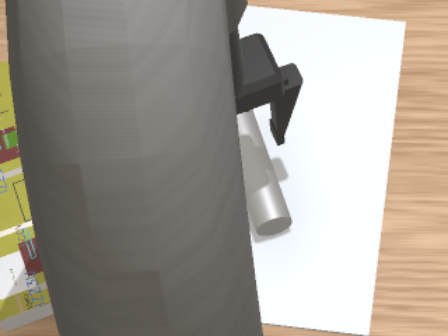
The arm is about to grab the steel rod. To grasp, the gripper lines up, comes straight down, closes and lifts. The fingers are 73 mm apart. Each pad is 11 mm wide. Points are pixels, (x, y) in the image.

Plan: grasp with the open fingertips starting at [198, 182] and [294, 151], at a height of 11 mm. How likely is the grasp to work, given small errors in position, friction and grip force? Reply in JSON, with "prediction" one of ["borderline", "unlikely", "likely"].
{"prediction": "likely"}
